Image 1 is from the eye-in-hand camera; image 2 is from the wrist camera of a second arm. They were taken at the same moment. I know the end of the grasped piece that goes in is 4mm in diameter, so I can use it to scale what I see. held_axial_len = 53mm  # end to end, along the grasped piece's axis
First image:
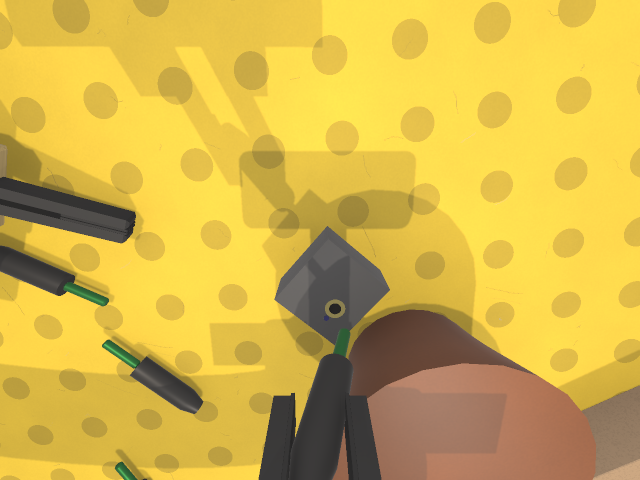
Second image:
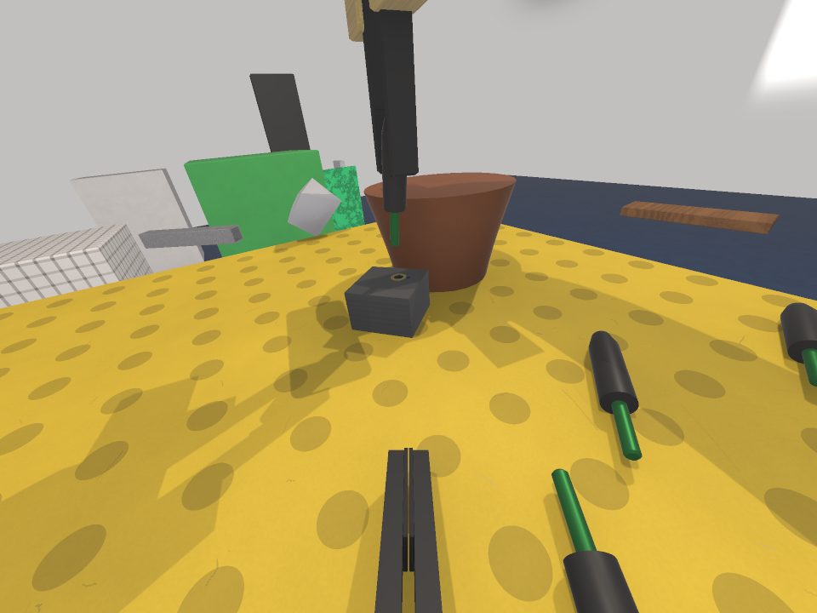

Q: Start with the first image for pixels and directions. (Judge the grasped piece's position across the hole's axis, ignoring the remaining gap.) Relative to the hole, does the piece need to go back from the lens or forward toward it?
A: Forward toward the lens, 0.9 mm.

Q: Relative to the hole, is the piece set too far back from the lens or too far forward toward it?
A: Too far back from the lens, 0.9 mm.

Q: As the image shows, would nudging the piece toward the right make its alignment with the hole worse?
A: Yes

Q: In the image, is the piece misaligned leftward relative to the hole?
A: No
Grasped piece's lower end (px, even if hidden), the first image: (344, 332)
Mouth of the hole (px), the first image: (335, 308)
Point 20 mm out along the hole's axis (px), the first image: (337, 338)
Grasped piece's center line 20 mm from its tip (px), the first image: (334, 373)
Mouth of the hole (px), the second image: (398, 277)
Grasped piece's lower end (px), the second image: (394, 245)
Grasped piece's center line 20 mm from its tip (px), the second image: (394, 203)
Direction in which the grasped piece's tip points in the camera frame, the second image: [-0.03, 0.76, 0.65]
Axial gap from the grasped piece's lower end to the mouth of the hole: 0.0154 m
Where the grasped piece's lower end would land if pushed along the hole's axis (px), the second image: (397, 274)
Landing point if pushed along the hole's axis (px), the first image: (342, 310)
